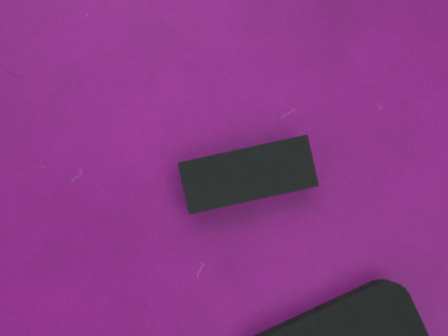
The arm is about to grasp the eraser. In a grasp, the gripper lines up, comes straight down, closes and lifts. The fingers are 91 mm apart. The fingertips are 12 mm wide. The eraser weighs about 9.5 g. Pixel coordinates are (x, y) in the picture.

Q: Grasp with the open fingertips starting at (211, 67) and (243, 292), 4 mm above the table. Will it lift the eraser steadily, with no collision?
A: Yes
